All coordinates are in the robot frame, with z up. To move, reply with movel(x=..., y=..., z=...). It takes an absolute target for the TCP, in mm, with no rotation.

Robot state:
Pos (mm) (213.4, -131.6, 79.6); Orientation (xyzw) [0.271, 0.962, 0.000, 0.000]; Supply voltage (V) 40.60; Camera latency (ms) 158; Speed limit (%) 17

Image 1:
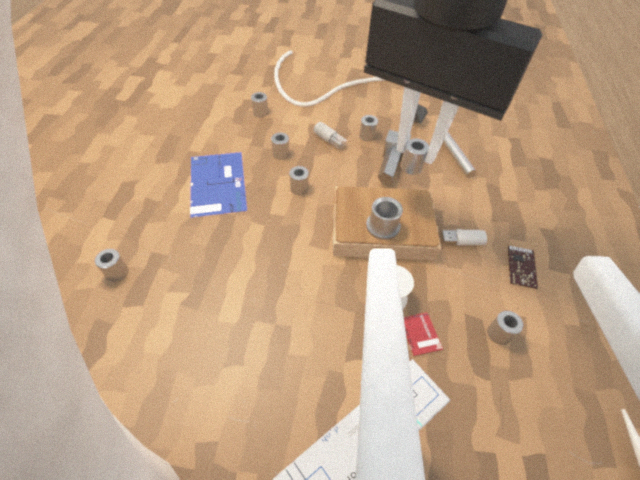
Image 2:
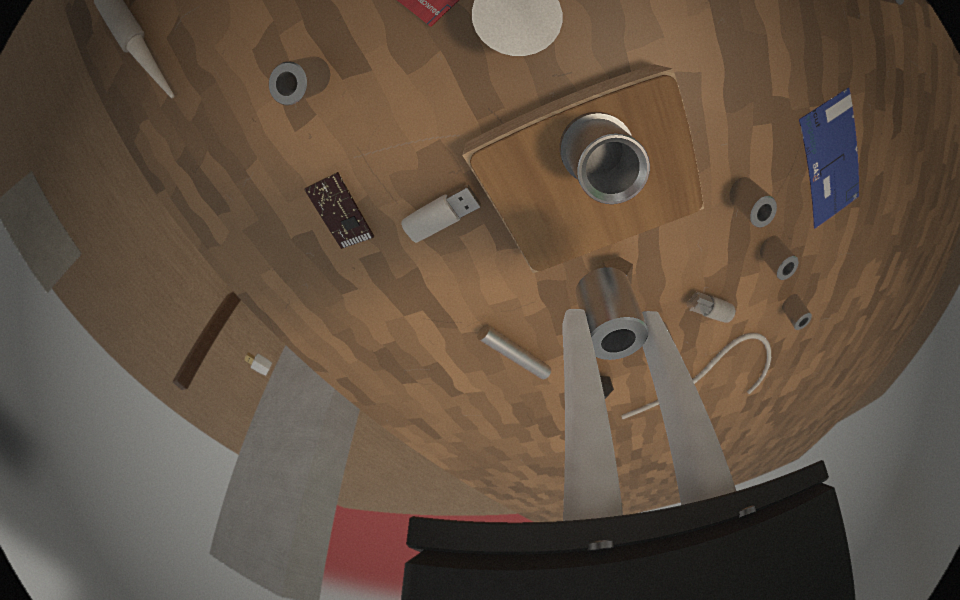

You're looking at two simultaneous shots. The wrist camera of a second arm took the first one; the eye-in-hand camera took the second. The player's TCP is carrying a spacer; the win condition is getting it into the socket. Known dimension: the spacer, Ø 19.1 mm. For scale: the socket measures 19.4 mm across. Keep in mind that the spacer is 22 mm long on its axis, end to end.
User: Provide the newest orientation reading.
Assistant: [0.271, 0.962, 0.000, 0.000]
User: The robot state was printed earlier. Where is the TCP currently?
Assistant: (213.4, -131.6, 79.6)
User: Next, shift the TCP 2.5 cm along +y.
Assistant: movel(x=213.4, y=-106.6, z=79.6)
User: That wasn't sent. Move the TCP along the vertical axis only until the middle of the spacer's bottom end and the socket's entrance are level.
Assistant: movel(x=213.4, y=-131.6, z=58.8)
